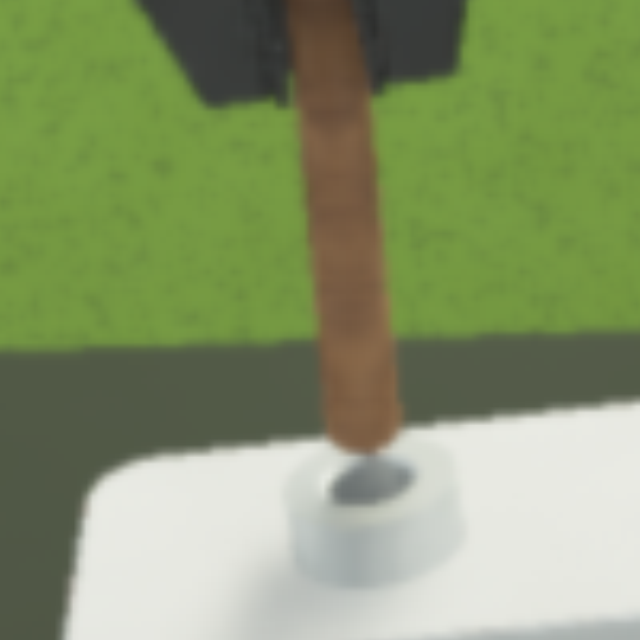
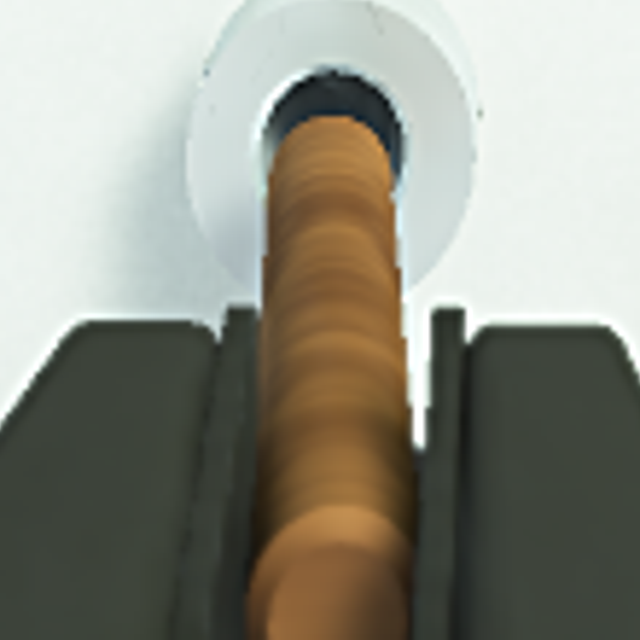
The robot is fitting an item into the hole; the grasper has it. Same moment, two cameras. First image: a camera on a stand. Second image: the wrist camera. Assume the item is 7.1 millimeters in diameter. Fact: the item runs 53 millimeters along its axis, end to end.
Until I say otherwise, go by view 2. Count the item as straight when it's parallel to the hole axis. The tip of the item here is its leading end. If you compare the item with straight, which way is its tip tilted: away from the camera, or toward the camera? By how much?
Away from the camera, 5 degrees
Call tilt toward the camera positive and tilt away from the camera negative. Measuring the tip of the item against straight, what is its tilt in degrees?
-5°
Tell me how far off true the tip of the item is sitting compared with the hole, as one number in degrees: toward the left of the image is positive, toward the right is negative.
4°
